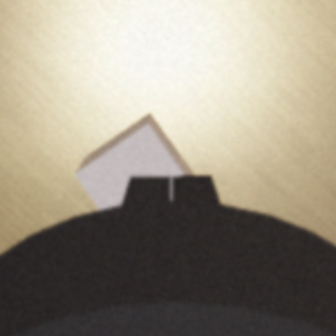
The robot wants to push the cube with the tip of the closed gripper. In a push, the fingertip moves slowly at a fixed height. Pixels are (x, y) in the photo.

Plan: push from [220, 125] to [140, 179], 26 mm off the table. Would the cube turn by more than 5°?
No.
